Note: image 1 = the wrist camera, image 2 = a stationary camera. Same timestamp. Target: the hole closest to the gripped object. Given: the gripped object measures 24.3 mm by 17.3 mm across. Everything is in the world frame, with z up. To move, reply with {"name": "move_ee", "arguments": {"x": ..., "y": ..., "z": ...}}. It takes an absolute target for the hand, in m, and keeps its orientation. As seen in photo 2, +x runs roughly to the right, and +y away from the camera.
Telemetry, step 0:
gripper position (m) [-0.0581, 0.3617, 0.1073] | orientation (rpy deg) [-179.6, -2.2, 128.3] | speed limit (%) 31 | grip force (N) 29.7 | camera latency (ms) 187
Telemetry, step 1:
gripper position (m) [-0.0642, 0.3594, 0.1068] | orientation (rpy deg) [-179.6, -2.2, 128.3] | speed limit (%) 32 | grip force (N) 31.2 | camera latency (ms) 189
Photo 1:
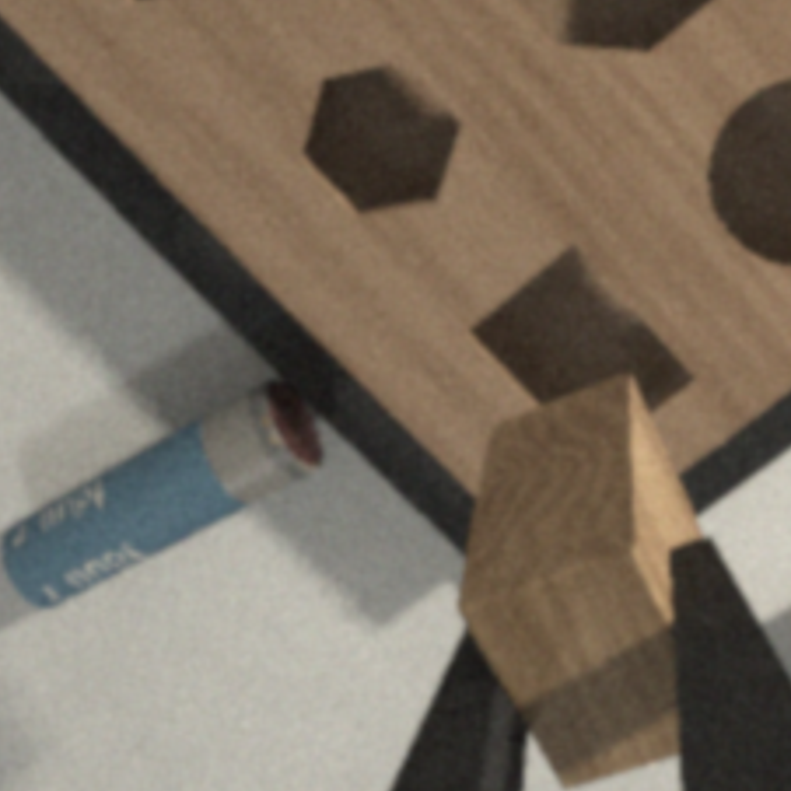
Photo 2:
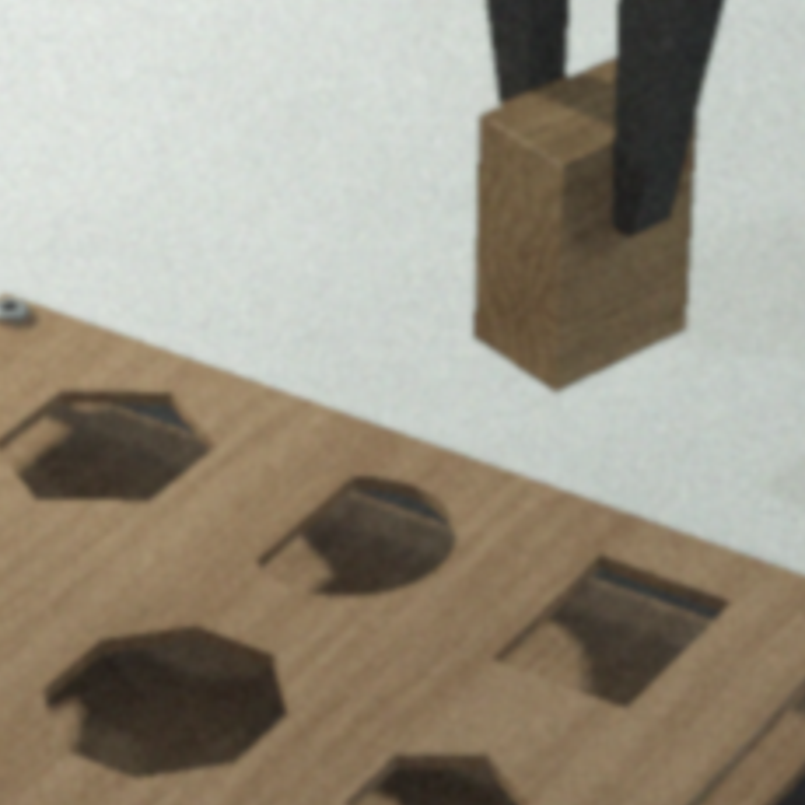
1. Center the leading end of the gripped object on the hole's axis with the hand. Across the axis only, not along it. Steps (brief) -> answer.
Now at [-0.0642, 0.3594, 0.1068]
Move by [0.0048, -0.0005, 0.0000]
x: -0.0642 + 0.0048 = -0.0594
y: 0.3594 - 0.0005 = 0.3589
z: 0.1068 + 0.0000 = 0.1068
Answer: {"name": "move_ee", "arguments": {"x": -0.0594, "y": 0.3589, "z": 0.1068}}

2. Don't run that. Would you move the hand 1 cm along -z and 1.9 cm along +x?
{"name": "move_ee", "arguments": {"x": -0.0452, "y": 0.3594, "z": 0.0968}}
